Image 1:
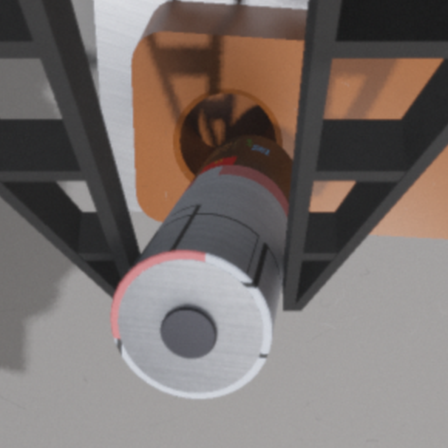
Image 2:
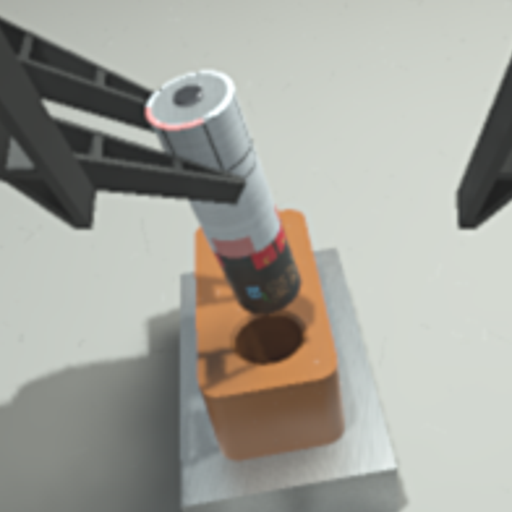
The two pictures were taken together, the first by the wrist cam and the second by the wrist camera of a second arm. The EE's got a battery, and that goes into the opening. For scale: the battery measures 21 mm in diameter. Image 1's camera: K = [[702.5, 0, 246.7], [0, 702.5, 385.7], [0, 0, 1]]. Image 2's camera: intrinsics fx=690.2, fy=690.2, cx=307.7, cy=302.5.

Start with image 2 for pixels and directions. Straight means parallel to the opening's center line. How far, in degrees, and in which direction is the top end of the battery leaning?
8° to the left
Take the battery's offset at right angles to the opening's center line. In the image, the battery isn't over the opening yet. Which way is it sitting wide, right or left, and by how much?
Right, 3.0 mm
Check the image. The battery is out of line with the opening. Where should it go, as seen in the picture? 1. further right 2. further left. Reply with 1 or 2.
2
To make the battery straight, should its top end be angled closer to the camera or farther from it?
It should be angled farther from the camera.
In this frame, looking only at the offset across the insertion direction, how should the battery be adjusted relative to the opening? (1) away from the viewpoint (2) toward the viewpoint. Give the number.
2
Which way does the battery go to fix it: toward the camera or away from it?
Toward the camera, 5.1 mm.
